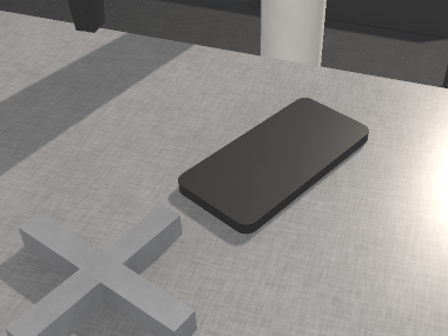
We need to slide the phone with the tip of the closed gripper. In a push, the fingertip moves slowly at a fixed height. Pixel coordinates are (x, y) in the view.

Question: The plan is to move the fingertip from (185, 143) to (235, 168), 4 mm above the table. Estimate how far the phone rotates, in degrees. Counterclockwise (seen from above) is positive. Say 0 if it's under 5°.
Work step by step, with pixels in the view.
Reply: In the view, it goes mostly right.
The center of mass is at (279, 157).
The push's line passes below the center of mass.
Pushing right, below the center of mass, turns it counterclockwise.
Answer: 16
